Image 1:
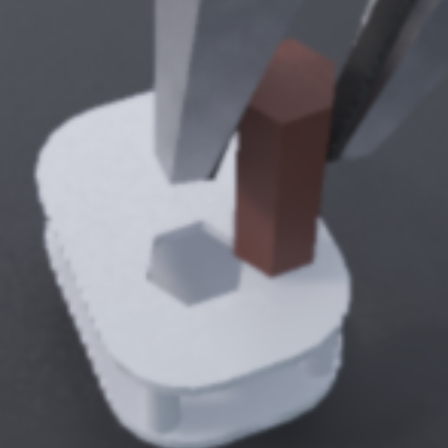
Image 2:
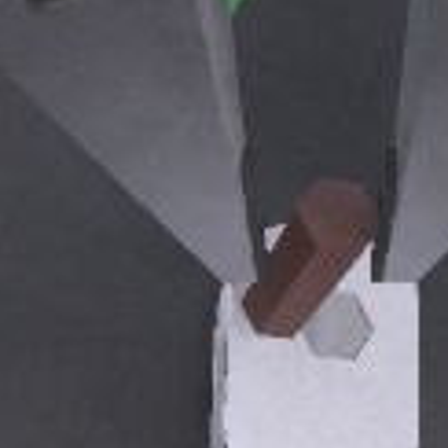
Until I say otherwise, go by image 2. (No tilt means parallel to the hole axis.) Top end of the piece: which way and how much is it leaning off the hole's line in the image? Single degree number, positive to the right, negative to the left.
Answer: 1.8°
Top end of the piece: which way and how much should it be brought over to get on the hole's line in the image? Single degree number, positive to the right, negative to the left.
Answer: -1.8°
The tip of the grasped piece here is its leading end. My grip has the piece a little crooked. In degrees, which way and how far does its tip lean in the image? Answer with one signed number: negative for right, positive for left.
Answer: 1.8°
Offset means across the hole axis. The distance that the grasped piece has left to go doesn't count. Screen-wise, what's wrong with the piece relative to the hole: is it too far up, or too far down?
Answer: It's too far up on the screen.
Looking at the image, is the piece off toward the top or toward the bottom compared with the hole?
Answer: It's off toward the top of the image.
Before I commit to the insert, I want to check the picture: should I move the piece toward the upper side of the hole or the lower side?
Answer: Move it toward the lower side in the picture.
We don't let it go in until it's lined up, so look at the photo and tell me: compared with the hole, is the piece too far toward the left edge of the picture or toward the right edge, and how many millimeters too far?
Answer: Toward the left edge, 10.9 mm
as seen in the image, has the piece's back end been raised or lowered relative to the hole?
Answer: it's been raised.
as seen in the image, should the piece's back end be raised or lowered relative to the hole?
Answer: it should be lowered.
